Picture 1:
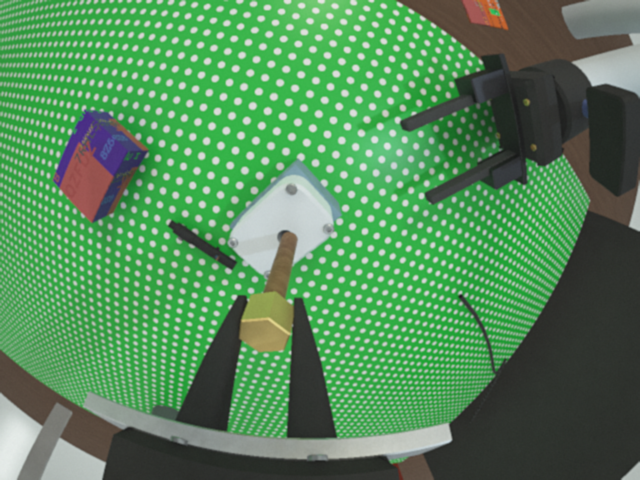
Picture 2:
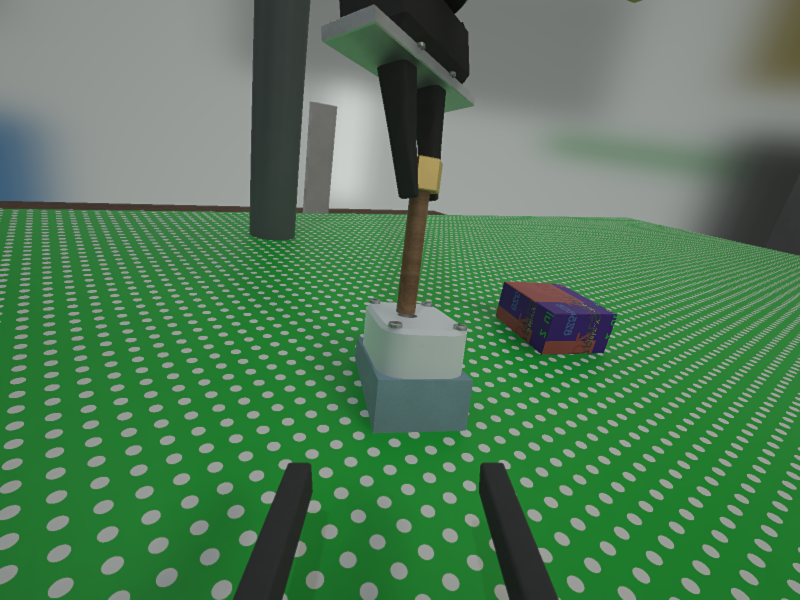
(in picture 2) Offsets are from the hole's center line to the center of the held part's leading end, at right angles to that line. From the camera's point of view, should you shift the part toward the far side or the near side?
The far side

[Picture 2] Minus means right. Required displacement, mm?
-1.2 mm

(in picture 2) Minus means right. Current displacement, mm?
1.2 mm

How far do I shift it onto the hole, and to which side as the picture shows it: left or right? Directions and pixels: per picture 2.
1.2 mm to the right

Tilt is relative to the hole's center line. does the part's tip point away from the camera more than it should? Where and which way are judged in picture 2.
no
